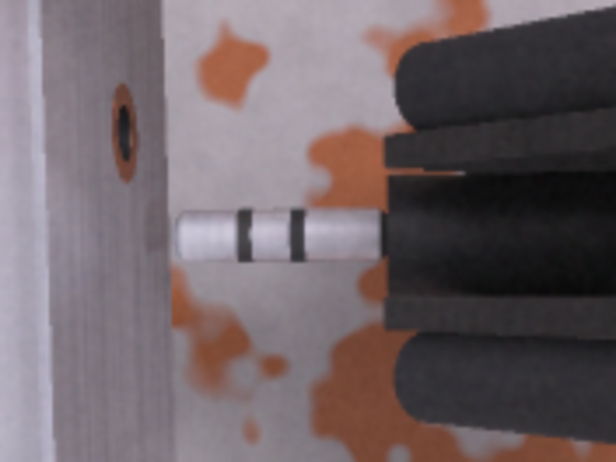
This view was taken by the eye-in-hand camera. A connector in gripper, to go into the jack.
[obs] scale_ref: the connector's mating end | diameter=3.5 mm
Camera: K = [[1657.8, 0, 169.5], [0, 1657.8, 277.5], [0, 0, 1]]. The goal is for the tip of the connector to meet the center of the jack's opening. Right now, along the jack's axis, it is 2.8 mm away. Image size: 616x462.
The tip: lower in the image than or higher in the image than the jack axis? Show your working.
Tip at (176, 236), jack at (124, 133)
Gap along the axis ≈ 2.8 mm
Pushed straight in, it lands at (135, 237)
Its miss has a component of 104.8 px toward the bottom of the picture
Scale that way ≈ 15.08 px/mm
Offset = 104.8 / 15.08 = 6.9 mm
=> Lower

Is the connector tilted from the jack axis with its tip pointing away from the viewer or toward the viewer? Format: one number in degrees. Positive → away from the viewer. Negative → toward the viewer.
-3

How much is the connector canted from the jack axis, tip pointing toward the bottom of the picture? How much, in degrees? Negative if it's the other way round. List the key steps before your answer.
Tip at (176, 236)
20 mm back along its center line: (481, 234)
If it were straight, that would be at (481, 226)
The difference has a component of 8.9 px toward the bottom of the picture
At about 15.54 px/mm, that's 8.9 / 15.54 = 0.6 mm
Its rear end leans asin(0.6 / 20) = 2° that way, so its tip points toward the top of the picture
=> -2

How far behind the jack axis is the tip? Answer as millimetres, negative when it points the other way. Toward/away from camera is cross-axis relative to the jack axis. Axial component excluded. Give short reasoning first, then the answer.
Tip at (176, 236), jack at (124, 133)
Gap along the axis ≈ 2.8 mm
Pushed straight in, it lands at (135, 237)
Its miss has a component of 6.9 px away from the viewer
Scale that way ≈ 3.75 px/mm
Offset = 6.9 / 3.75 = 1.8 mm
=> 1.8

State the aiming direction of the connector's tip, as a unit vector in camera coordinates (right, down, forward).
[-0.99, 0.00, 0.17]
